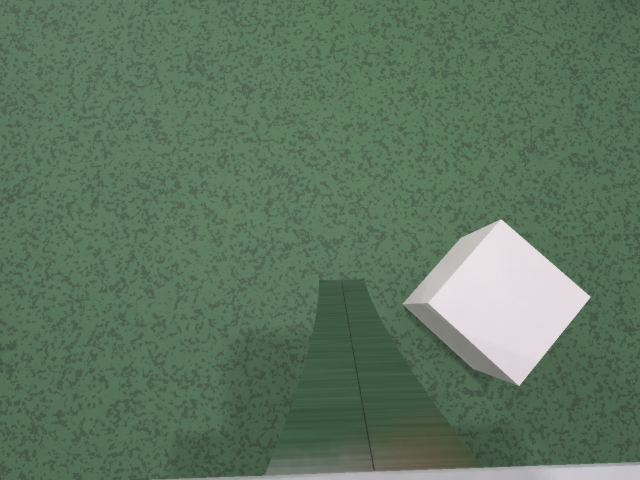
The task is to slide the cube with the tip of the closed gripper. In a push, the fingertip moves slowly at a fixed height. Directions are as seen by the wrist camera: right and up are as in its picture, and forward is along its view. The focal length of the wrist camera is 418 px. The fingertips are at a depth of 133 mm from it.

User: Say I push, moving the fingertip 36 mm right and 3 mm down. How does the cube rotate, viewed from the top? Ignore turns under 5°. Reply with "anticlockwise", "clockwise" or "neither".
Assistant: anticlockwise

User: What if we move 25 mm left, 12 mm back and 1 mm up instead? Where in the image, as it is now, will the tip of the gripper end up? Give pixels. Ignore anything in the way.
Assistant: (258, 287)
